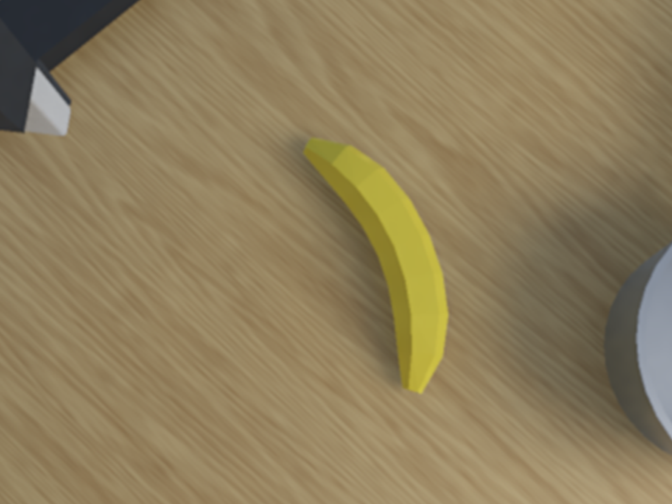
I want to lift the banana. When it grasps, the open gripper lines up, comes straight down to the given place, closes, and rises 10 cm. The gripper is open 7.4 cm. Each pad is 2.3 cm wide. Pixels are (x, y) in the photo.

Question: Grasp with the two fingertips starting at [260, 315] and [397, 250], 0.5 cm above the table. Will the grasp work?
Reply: No.
